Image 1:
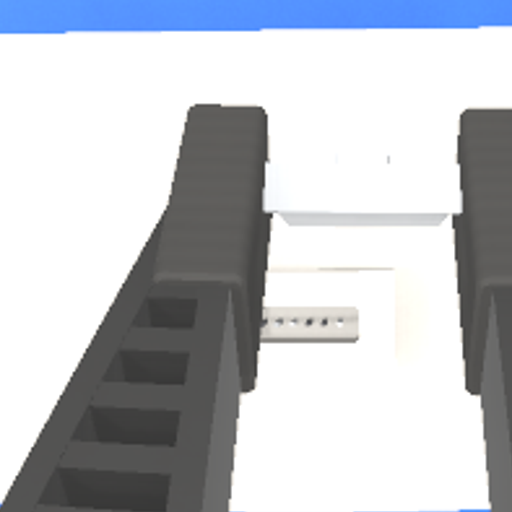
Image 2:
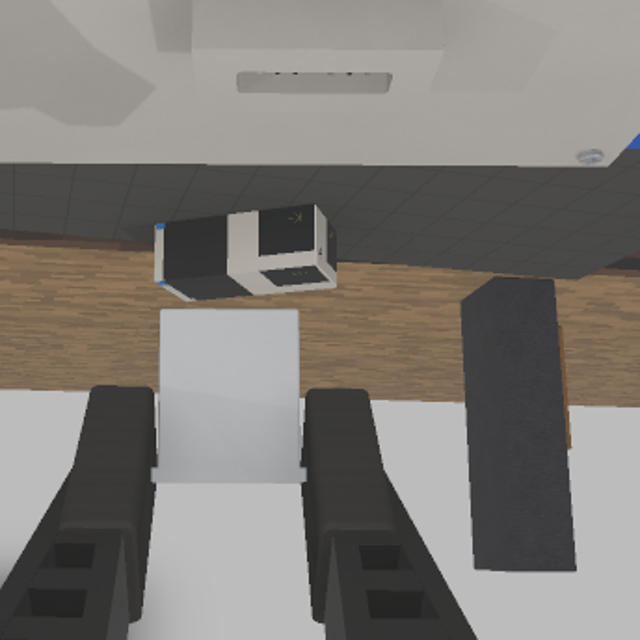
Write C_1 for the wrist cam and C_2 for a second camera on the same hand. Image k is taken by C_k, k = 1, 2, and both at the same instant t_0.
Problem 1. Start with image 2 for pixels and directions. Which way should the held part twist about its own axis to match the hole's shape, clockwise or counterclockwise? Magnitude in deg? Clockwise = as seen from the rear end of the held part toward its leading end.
counterclockwise, 1°
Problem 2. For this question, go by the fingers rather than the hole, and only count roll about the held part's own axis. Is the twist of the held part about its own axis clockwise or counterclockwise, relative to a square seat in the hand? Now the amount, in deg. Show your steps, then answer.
Across its leading end, its midline runs from [161, 311] to [297, 311]
Square in the fingers, that would run from [161, 311] to [297, 311]
So it's rolled about 0°
So: 0°
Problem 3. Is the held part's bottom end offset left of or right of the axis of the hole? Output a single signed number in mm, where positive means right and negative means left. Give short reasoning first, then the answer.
Leading end at [229, 311], hole at [313, 83]
Gap along the axis ≈ 28.1 mm
Pushed straight in, it lands at [231, 139]
Its miss has a component of 81.7 px left
Scale that way ≈ 6.76 px/mm
Offset = 81.7 / 6.76 = 12.1 mm
So: -12.1
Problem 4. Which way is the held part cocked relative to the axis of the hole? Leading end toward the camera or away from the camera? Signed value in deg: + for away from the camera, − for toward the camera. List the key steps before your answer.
If it were straight, the held part would be seen about 75° from end-on
It's seen about 79° from end-on
Its rear end leans 79 - 75 = 4° away from the camera, so its leading end points toward the camera
So: -4
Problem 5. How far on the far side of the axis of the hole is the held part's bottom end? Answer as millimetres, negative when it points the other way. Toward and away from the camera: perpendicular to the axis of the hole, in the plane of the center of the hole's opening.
17.3
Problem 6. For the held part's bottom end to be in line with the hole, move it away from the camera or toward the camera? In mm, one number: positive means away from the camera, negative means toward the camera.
-17.3
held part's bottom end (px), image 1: [364, 208]
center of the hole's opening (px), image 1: [291, 325]
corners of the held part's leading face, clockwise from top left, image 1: [288, 189], [440, 190], [440, 227], [287, 226]
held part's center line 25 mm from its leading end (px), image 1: [362, 188]
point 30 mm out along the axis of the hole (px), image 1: [277, 341]
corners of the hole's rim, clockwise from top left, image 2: [236, 71], [393, 72], [387, 94], [236, 93]
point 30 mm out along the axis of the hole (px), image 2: [316, 291]
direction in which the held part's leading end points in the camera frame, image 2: [0.00, -0.99, 0.17]
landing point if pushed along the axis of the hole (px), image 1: [364, 214]
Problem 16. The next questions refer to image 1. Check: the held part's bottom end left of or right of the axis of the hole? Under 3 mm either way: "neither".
right
